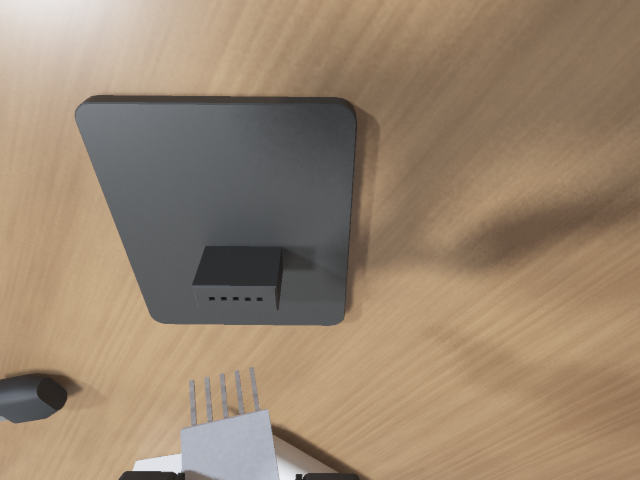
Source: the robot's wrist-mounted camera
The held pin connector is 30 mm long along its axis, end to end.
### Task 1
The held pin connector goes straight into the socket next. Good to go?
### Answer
Not yet. Swing the held pin connector's tail end 17° to the left and 11° toward the viewer, pivoting on its tip. Move the held pin connector 2.8 mm away from the viewer. Then push it straight in.
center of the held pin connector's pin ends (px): (221, 374)
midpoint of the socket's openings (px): (236, 299)
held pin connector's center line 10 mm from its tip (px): (228, 435)
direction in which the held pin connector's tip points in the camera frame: [-0.23, -0.79, 0.57]
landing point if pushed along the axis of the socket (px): (239, 290)
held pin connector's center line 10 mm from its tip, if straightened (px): (209, 431)
